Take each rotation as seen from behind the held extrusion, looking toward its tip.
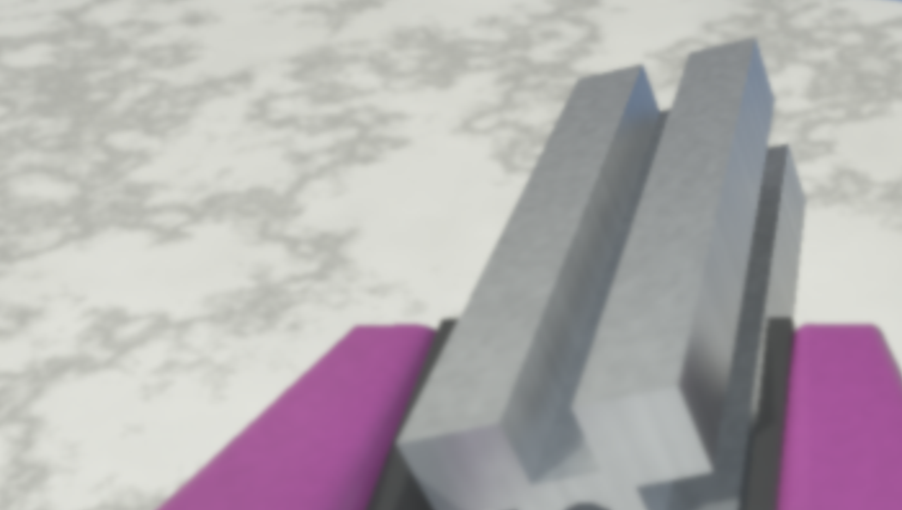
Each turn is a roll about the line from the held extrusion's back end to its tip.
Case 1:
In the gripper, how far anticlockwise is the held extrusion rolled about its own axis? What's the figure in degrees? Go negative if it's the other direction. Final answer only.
13
